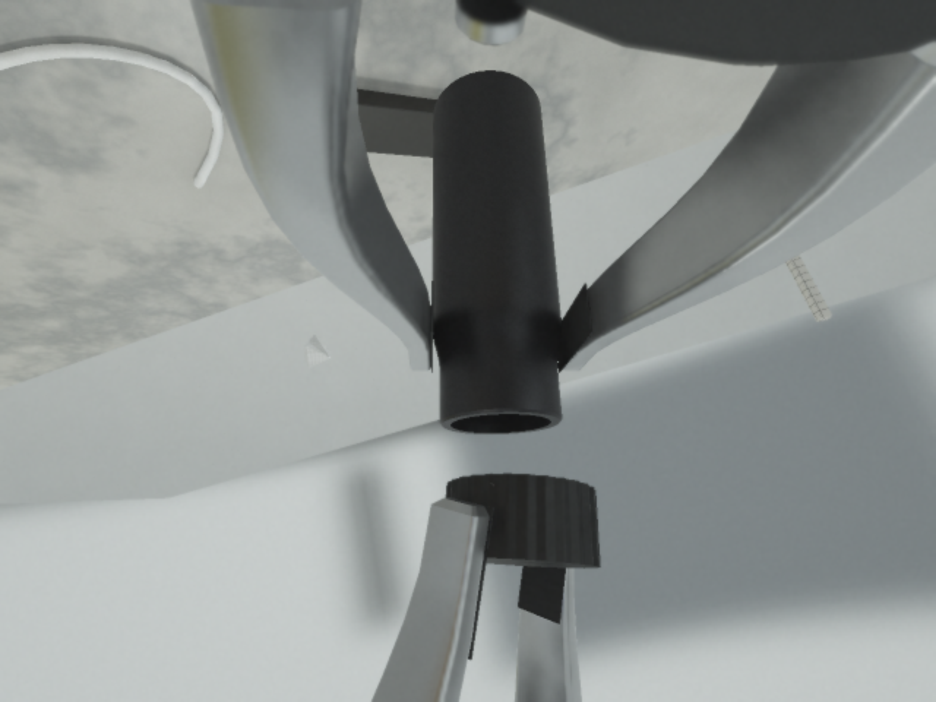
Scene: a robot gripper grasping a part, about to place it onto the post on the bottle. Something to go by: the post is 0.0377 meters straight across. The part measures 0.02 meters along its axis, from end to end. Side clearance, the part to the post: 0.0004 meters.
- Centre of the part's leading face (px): x=519, y=489
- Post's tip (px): x=500, y=424
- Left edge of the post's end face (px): x=442, y=426
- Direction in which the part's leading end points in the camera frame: [0.06, -0.89, 0.44]
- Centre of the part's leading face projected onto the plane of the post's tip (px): x=516, y=424
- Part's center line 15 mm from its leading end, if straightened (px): x=522, y=543
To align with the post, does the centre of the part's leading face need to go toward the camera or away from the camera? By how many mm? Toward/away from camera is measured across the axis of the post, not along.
Can't tell exactly from this view: probably between 9 mm toward and 1 mm away. A closer look or another angle would help.
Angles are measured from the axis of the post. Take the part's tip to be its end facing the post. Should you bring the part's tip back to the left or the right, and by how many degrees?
The left, 4°
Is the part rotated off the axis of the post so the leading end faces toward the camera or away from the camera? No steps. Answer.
Away
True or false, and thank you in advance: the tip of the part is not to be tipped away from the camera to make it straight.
True
